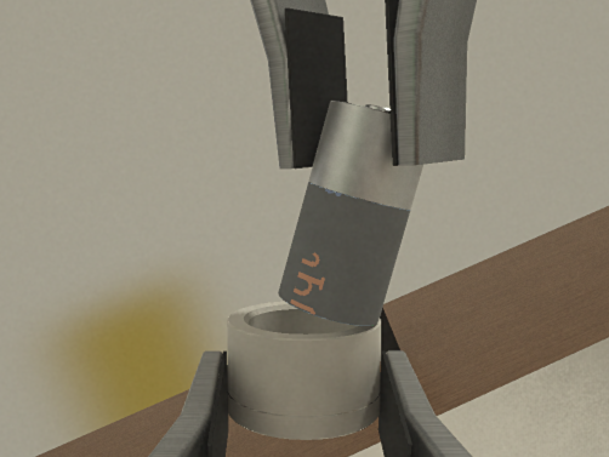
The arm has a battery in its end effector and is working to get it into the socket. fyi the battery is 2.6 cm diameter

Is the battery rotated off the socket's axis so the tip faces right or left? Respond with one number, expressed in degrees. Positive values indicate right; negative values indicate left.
-15
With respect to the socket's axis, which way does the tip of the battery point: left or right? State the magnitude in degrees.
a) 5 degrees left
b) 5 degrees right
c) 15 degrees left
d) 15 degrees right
c
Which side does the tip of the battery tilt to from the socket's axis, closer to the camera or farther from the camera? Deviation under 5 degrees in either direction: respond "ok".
ok
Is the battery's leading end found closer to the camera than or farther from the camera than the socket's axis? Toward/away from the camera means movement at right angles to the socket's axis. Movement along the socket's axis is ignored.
closer
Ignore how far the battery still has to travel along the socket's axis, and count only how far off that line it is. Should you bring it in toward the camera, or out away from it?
Out away from it
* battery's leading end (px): (327, 307)
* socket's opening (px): (303, 317)
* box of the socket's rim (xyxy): [248, 304, 359, 332]
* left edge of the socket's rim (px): (248, 317)
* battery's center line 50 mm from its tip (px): (382, 113)
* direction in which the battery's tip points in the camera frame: [-0.26, 0.96, 0.10]
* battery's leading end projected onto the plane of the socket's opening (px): (327, 321)
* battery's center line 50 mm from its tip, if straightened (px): (328, 106)
